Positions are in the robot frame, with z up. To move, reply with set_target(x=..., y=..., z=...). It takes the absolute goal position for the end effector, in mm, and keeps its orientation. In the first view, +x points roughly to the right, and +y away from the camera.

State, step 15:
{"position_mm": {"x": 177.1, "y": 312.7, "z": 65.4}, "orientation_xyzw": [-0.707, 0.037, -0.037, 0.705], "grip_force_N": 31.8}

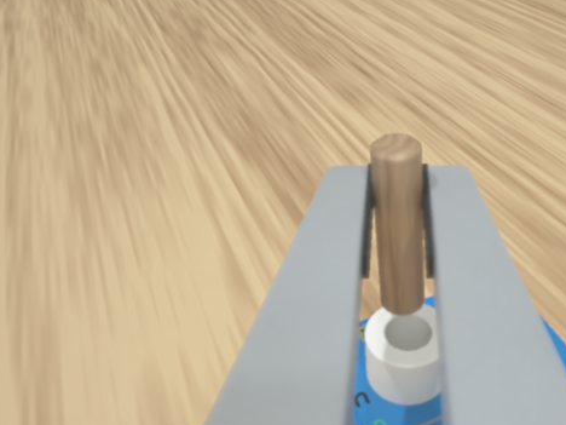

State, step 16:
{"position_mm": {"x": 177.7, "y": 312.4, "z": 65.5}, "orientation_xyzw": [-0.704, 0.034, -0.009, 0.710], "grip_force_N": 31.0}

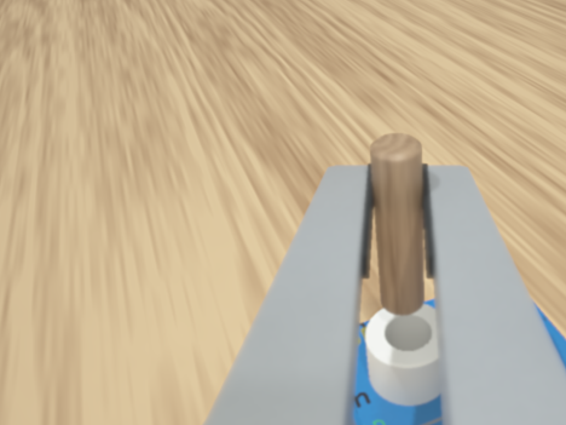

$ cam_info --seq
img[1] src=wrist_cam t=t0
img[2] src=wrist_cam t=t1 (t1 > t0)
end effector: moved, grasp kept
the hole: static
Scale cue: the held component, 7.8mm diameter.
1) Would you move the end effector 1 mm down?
set_target(x=177.7, y=312.4, z=64.5)
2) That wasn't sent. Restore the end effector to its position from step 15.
set_target(x=177.1, y=312.7, z=65.4)
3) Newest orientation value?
[-0.704, 0.034, -0.009, 0.710]
